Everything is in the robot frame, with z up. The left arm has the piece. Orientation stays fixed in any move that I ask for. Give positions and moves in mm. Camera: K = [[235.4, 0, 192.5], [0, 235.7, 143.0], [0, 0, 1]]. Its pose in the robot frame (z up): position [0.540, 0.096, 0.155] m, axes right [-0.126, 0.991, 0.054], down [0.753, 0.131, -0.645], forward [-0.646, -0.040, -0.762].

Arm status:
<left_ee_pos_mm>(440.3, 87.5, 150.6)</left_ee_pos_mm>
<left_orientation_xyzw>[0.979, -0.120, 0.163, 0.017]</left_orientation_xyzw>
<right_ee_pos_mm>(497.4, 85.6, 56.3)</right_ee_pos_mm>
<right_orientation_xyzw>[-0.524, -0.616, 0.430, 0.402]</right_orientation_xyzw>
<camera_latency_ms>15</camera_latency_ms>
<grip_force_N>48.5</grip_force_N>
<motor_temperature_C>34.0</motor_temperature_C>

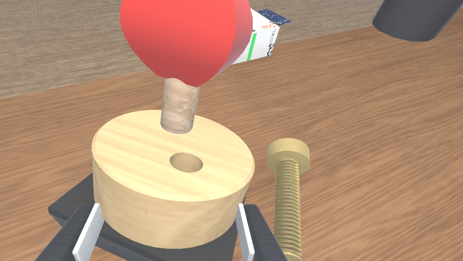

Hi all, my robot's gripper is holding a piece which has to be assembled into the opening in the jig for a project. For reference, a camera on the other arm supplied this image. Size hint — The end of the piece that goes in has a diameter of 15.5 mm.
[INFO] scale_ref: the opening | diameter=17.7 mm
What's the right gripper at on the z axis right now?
56.3 mm
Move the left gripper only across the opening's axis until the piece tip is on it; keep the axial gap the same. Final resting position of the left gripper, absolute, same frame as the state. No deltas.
(440.1, 95.6, 149.8)
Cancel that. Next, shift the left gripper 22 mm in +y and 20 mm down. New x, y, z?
(440.3, 109.5, 130.6)
